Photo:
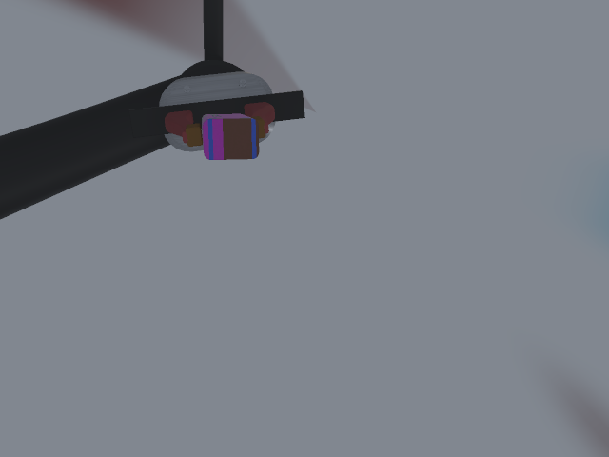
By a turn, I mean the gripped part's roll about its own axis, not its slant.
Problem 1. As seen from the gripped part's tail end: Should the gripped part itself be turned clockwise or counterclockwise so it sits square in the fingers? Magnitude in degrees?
6 degrees clockwise
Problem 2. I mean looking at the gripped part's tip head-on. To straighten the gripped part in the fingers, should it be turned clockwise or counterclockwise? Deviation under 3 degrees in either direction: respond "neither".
counterclockwise
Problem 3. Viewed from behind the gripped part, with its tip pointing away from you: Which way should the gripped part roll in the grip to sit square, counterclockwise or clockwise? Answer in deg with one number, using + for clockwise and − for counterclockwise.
6
